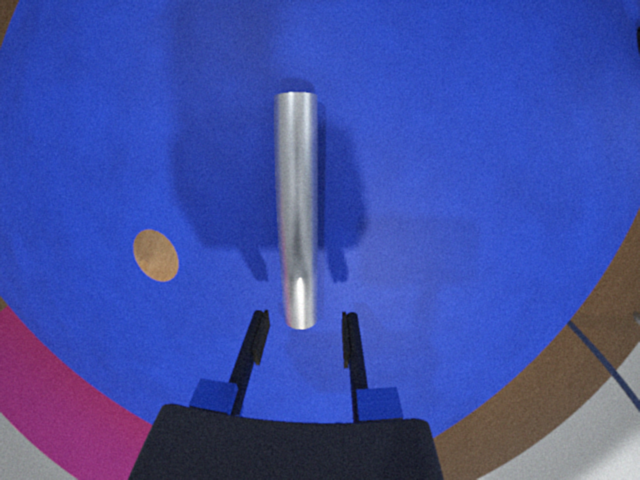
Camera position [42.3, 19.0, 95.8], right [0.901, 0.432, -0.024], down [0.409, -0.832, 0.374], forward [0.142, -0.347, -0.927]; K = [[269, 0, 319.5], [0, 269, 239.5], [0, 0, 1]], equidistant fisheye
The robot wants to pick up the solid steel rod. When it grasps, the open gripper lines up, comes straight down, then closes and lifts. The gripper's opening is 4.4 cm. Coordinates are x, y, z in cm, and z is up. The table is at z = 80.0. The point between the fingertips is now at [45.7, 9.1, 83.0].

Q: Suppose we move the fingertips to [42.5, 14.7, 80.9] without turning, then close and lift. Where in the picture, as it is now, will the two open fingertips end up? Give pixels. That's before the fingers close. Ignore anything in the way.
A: [259, 205] and [335, 205]

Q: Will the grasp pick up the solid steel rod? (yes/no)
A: yes
